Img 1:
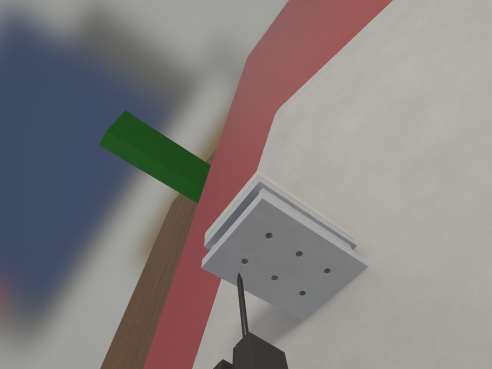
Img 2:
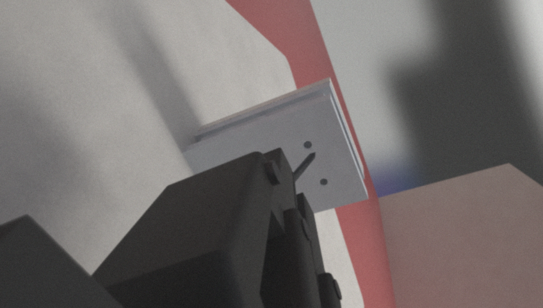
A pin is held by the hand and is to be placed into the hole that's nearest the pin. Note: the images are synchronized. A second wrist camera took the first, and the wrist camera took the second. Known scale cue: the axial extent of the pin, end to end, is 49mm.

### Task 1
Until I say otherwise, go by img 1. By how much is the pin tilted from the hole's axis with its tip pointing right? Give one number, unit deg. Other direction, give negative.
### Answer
-4
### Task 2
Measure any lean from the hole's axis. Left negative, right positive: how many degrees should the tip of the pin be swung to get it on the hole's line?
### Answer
4°
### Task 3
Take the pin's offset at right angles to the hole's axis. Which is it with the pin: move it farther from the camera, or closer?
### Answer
Move it farther from the camera, 2.0 mm.
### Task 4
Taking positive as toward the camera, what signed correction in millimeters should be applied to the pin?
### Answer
-2.0 mm
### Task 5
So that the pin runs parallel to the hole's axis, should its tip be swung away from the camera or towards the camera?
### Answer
Away
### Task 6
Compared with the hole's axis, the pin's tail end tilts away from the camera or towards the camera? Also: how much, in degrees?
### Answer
Away, 17 deg
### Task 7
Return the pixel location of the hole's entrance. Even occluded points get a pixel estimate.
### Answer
(244, 261)
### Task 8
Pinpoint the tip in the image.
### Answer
(238, 272)
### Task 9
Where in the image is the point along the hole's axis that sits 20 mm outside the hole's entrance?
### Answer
(246, 292)
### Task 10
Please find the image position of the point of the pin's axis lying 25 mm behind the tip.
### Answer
(244, 327)
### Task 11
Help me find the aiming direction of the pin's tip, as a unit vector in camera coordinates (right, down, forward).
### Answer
[-0.11, -0.70, 0.70]
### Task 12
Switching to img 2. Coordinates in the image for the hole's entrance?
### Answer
(307, 145)
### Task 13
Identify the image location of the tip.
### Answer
(315, 152)
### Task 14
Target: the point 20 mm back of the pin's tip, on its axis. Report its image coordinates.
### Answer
(296, 174)
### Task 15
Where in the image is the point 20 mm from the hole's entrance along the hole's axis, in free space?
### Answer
(305, 169)
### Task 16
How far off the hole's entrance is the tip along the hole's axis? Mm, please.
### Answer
9.4 mm
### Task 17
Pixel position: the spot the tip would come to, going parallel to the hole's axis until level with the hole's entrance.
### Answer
(315, 141)
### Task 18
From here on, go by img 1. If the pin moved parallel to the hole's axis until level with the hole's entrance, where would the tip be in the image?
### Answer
(238, 259)
